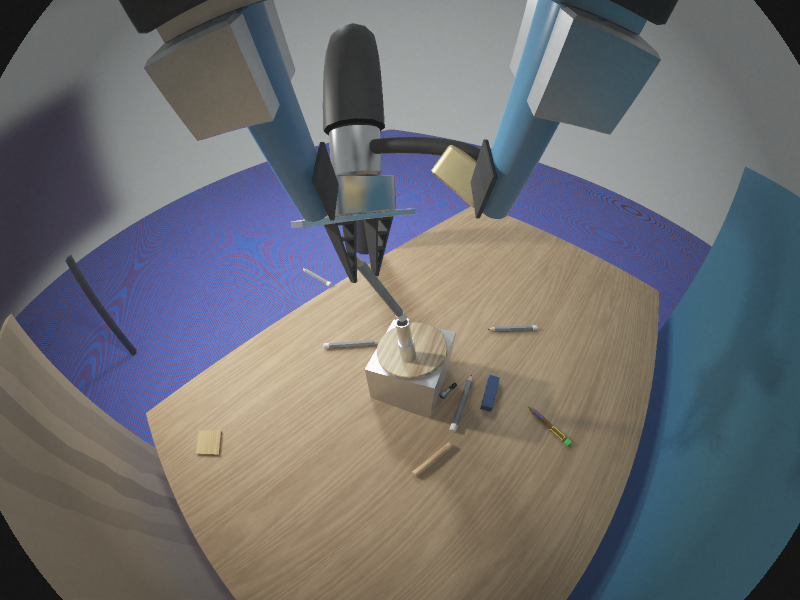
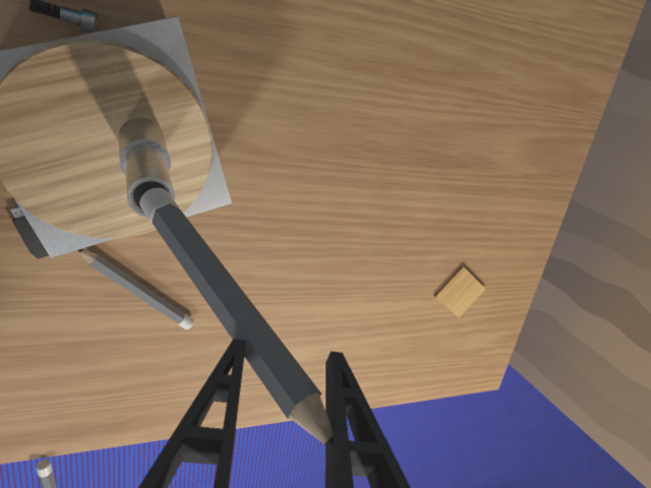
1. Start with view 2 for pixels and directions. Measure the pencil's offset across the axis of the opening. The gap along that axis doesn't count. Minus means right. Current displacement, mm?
-0.7 mm
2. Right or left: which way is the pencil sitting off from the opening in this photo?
right
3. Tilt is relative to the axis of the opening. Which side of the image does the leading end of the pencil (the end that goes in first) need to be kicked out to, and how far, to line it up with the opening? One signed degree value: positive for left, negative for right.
-17°
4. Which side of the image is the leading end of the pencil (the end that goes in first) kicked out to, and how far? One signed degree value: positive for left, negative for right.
17°
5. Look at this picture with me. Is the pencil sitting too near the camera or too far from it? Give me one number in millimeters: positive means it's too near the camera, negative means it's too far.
+3.6 mm
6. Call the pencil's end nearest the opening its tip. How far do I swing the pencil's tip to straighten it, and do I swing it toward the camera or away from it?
12°, away from the camera
